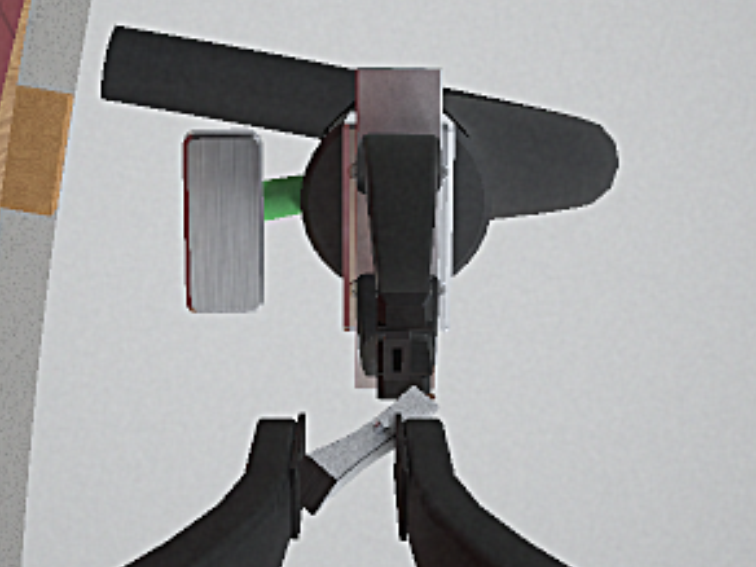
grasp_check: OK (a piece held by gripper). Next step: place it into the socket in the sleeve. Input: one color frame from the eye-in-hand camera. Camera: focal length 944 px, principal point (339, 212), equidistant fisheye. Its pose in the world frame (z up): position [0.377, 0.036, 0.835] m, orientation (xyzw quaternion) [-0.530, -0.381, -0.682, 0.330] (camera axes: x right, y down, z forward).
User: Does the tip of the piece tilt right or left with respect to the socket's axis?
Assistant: right
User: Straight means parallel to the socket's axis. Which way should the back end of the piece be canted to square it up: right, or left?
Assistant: It should be canted right.
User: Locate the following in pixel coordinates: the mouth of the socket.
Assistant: (396, 360)
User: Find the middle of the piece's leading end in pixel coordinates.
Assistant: (430, 401)
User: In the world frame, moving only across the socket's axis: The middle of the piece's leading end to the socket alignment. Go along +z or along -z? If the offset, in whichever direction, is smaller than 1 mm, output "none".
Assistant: -z
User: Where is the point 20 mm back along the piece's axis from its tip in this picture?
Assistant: (363, 448)
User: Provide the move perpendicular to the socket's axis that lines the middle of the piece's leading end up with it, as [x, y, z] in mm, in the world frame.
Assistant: [1.6, 0.2, -4.4]
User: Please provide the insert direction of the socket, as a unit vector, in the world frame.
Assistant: [0.31, 0.94, 0.17]
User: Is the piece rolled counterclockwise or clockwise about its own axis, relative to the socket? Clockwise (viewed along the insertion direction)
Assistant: clockwise
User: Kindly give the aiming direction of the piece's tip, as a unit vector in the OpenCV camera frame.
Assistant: [0.50, -0.13, 0.85]
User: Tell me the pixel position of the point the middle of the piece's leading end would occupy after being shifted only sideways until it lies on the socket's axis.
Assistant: (397, 404)
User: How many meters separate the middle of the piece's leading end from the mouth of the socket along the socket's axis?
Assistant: 0.020 m
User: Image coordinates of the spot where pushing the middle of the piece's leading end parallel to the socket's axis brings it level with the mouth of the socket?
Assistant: (425, 357)
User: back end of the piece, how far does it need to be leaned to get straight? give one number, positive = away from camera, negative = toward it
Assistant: +4°
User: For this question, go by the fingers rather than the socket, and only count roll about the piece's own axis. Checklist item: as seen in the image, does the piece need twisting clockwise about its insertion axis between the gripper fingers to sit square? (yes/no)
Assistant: No
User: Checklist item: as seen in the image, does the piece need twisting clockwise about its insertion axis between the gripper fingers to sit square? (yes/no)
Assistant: No
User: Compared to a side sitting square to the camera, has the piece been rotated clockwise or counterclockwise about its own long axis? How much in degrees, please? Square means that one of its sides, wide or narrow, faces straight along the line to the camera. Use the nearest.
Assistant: Can't tell exactly from this view: somewhere between 6° clockwise and 23° counterclockwise. A closer look or another angle would help.
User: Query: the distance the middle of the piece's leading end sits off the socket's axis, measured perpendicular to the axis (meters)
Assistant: 0.005
